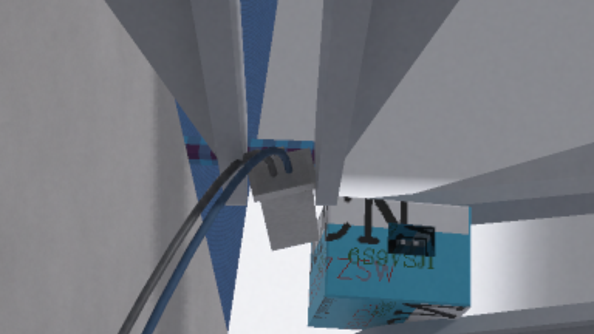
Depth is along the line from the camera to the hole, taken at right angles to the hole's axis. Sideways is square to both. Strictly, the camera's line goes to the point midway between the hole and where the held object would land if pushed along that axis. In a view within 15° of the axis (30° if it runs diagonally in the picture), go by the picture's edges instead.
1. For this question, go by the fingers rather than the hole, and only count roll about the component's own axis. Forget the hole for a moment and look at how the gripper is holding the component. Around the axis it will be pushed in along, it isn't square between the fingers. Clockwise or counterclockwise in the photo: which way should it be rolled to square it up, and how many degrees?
clockwise, 12 degrees
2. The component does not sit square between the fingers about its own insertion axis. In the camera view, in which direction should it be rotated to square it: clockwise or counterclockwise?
Clockwise
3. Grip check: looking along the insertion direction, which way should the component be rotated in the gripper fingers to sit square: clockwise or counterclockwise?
Clockwise
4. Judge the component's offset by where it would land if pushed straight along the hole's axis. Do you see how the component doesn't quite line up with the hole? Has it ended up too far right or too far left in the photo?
It's ended up too far left.
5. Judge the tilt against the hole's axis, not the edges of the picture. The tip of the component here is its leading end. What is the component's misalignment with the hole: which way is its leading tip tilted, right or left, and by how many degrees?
Right, 11 degrees
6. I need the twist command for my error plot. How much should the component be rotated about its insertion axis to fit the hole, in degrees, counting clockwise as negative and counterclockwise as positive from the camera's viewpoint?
-15°
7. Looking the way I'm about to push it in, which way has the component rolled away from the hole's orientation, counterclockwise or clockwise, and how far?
Counterclockwise, 15°.
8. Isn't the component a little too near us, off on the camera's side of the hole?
Yes
